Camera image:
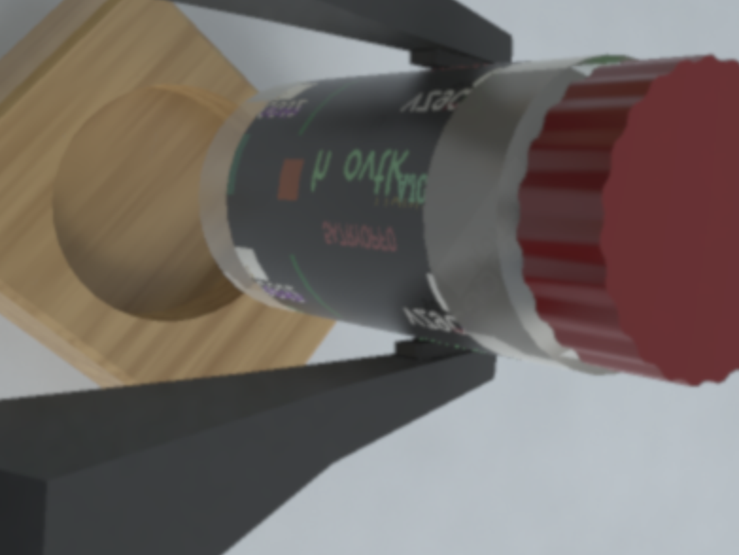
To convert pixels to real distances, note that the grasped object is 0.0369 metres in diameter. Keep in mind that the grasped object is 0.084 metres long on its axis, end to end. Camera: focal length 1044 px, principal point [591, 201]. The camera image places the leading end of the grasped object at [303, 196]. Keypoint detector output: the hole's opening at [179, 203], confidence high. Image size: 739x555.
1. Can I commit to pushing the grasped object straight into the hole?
Yes. It's lined up and straight, so push it straight in.
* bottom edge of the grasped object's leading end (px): [295, 296]
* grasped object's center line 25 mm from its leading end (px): [391, 201]
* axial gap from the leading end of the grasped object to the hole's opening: 43 mm
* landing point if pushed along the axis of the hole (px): [186, 189]
